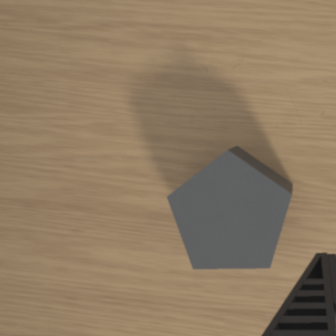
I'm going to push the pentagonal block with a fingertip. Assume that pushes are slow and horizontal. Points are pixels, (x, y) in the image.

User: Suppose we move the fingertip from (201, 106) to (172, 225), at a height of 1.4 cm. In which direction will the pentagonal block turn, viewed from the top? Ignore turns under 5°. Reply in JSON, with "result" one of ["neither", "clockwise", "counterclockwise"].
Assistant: {"result": "counterclockwise"}
